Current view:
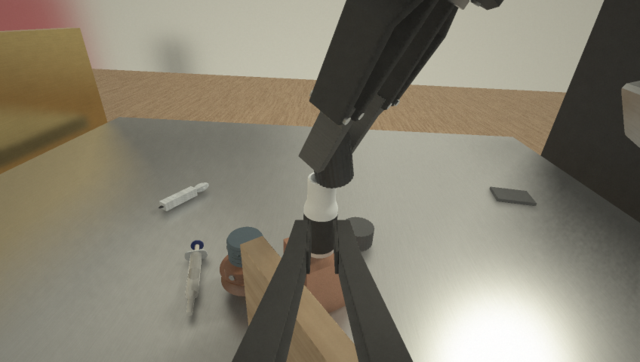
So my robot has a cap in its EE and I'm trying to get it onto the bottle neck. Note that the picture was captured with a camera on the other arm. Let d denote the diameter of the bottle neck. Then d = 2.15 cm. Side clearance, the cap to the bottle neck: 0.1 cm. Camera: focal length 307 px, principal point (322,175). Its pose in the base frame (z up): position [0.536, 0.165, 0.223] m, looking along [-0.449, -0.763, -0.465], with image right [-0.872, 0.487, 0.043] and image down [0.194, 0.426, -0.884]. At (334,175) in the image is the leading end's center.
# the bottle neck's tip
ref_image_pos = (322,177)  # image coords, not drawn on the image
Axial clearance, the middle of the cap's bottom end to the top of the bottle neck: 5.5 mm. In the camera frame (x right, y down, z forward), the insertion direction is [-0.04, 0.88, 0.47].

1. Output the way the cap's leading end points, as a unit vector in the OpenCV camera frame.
[0.13, 0.76, 0.63]

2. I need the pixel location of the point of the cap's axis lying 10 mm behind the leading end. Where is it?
(332,164)

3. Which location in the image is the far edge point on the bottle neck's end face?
(323,171)

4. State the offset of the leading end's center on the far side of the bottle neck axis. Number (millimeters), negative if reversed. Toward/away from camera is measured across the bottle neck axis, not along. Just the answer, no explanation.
-5.9

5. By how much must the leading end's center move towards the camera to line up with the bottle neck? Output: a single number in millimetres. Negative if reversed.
-5.9

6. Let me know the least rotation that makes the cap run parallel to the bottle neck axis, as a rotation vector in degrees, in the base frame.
[5, -15, 0]

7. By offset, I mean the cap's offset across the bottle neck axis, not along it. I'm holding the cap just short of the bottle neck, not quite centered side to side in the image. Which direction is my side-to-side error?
Rightward.

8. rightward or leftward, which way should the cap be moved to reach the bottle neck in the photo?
leftward

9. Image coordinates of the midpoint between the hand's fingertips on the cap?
(327,155)

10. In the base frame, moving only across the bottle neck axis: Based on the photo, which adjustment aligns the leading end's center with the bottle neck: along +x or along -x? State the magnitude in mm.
4.1 mm +x

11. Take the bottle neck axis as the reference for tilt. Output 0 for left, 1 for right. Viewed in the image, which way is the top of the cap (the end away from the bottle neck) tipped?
0

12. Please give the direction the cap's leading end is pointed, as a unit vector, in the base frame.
[-0.25, -0.09, -0.96]

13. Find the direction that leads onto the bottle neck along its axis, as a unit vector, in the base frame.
[0.00, 0.00, -1.00]

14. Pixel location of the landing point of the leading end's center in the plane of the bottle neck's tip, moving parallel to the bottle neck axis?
(333,182)

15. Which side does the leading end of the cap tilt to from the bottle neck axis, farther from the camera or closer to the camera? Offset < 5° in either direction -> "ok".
farther

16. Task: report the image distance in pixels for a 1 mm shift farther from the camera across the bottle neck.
0.6

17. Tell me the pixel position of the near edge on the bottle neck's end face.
(321,184)
